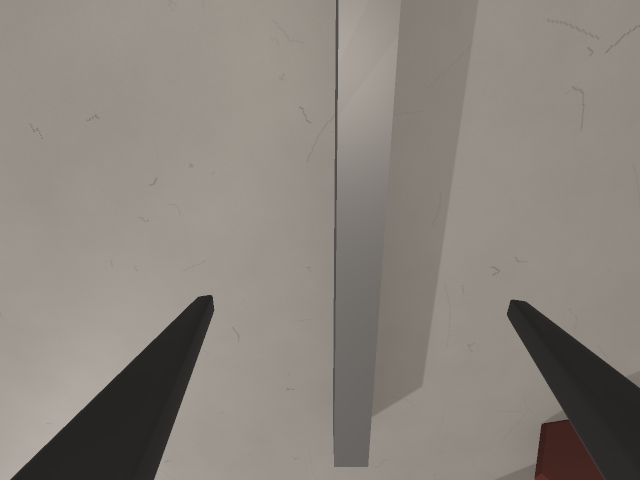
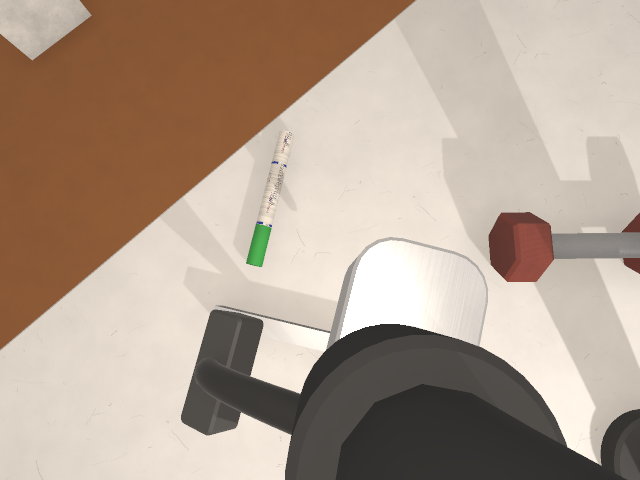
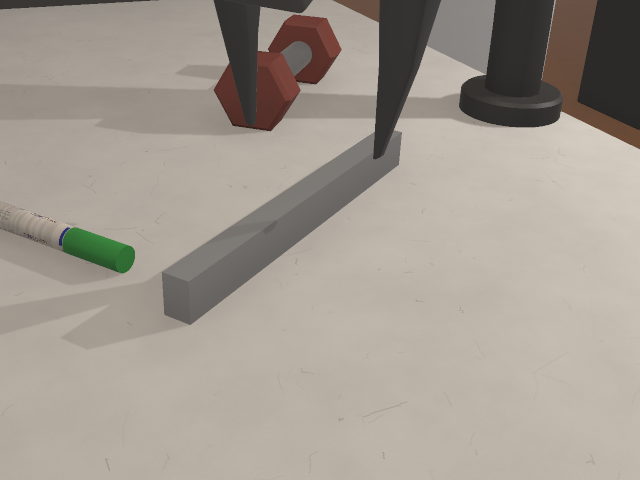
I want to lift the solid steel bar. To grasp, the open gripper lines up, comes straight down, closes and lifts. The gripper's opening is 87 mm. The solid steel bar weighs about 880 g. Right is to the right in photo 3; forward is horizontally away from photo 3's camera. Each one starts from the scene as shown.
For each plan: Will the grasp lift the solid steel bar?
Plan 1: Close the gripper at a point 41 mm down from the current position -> Yes
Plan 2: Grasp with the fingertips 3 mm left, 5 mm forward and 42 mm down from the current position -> Yes
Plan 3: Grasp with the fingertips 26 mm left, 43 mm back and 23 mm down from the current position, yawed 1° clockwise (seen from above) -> No
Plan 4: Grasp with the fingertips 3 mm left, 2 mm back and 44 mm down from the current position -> Yes
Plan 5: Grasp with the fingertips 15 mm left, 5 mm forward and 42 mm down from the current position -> Yes
